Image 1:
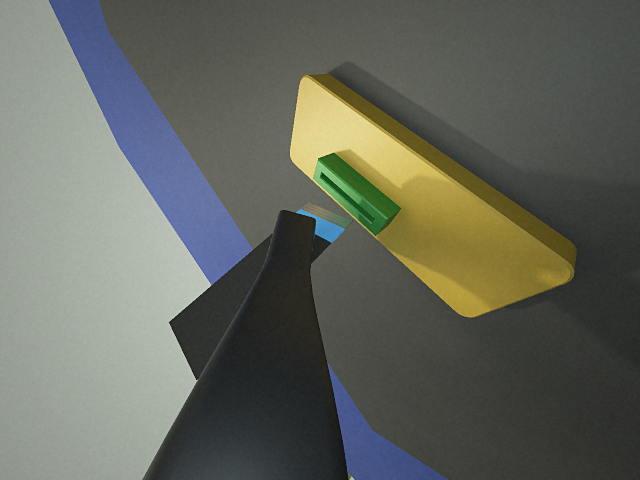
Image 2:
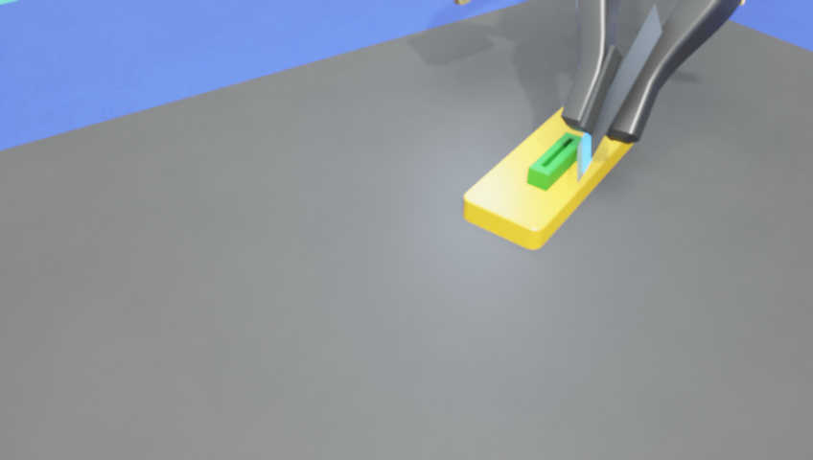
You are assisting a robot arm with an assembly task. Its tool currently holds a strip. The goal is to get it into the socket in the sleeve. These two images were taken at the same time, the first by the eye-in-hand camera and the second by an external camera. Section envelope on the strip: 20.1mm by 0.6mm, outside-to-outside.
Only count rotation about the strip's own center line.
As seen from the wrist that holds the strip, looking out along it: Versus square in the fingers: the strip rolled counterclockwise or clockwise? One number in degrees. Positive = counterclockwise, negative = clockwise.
+27.6

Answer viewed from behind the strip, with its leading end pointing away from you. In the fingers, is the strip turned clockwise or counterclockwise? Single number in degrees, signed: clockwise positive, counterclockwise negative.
-27.6

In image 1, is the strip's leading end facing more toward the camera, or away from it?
away

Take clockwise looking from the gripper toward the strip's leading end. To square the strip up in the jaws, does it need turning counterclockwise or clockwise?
clockwise
